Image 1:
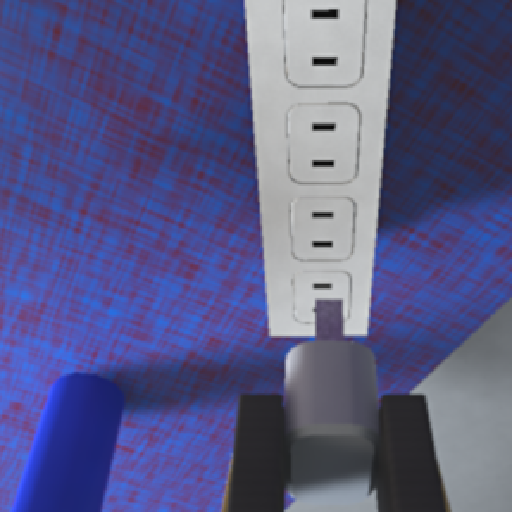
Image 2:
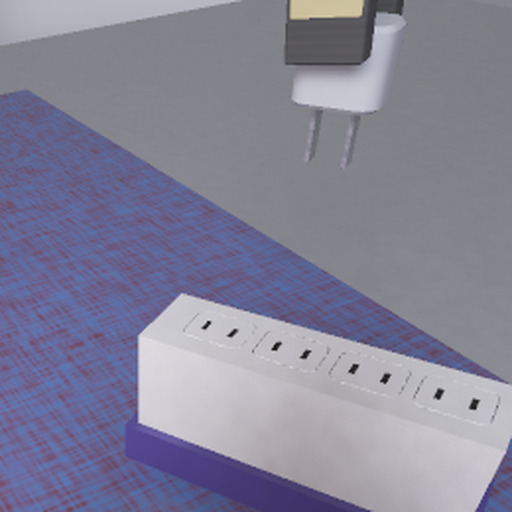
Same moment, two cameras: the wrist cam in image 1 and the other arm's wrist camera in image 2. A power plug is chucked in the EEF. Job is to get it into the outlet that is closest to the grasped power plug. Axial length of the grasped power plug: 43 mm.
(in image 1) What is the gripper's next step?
It's lined up and straight, so slide it straight in.
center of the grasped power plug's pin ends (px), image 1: (328, 319)
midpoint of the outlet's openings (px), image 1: (323, 145)
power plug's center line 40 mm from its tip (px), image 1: (331, 461)
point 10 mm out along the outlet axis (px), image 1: (324, 163)
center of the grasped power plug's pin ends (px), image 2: (327, 163)
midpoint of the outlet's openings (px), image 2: (291, 350)
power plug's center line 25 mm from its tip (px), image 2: (342, 82)
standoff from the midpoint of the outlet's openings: 77.0 mm
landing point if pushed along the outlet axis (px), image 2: (291, 350)
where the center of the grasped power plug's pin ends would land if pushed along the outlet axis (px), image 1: (323, 146)
